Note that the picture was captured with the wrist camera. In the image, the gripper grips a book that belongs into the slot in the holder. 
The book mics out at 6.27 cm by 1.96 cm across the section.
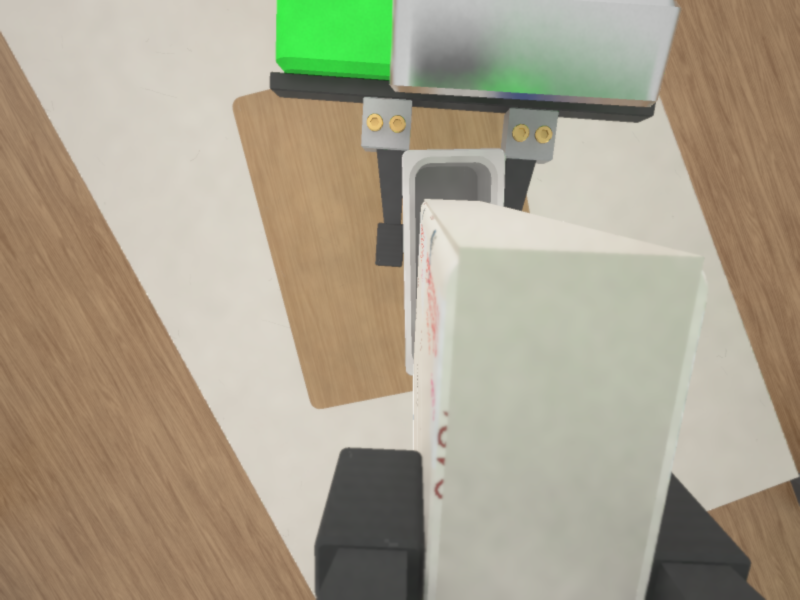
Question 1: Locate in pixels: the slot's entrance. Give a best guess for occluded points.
[452, 269]
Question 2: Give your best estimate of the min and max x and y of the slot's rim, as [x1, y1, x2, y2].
[414, 162, 492, 365]
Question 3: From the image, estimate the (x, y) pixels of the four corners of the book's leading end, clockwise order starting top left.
[421, 198], [483, 201], [469, 386], [412, 383]
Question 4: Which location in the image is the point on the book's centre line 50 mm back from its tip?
[461, 348]
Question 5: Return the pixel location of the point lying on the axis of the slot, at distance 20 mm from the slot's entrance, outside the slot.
[458, 281]
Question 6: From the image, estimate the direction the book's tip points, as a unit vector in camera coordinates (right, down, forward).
[0.02, -0.25, 0.97]
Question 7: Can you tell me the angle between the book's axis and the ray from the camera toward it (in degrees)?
14 deg
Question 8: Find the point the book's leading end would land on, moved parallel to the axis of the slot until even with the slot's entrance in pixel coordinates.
[446, 296]
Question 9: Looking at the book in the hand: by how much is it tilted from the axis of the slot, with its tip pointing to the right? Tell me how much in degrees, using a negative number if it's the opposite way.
0
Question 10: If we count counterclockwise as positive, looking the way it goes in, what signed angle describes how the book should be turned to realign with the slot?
3°
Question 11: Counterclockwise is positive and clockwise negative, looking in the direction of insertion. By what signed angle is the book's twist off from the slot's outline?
-3°
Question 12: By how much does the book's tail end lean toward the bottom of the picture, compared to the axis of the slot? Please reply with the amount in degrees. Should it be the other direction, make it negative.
0
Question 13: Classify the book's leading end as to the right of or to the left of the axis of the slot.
Left
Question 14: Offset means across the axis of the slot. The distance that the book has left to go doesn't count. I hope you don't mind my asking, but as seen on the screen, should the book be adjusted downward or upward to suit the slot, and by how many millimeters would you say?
Upward, 9.1 mm
